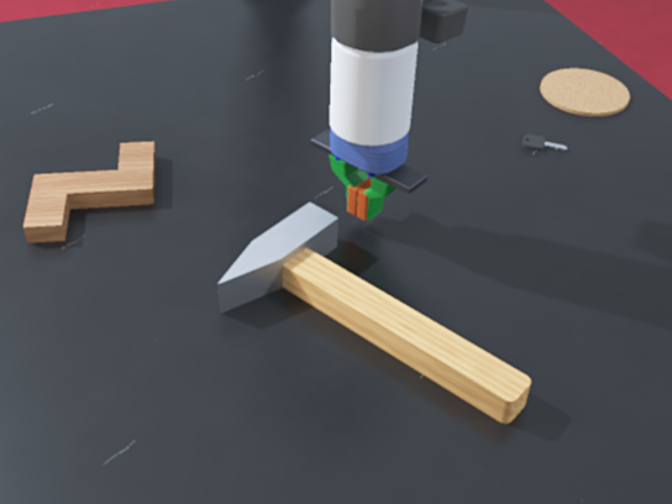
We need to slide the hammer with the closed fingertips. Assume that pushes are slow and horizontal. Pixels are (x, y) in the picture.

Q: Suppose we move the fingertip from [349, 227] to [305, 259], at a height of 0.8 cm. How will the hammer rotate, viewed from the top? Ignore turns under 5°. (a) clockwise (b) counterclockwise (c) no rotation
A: c
